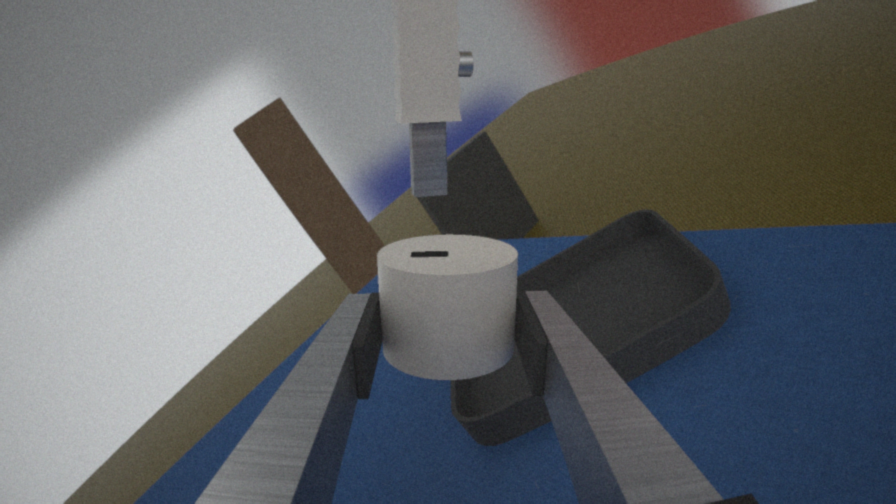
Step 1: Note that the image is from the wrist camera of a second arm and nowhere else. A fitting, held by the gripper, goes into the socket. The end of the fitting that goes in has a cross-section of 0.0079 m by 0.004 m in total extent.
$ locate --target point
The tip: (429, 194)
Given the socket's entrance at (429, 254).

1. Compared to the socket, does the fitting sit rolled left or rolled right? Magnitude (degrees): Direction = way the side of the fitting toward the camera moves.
12° right
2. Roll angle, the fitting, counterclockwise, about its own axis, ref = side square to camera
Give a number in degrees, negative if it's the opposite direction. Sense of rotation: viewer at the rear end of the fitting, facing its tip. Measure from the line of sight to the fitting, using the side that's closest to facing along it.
10
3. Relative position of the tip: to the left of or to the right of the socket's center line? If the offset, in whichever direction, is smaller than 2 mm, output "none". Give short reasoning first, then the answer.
Tip at (429, 194), socket at (429, 254)
Gap along the axis ≈ 14.4 mm
Pushed straight in, it lands at (430, 254)
Its miss has a component of 1.0 px right
Scale that way ≈ 4.19 px/mm
Offset = 1.0 / 4.19 = 0.2 mm
Answer: none
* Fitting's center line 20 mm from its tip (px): (426, 107)
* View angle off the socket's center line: 73°
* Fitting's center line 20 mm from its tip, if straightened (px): (428, 107)
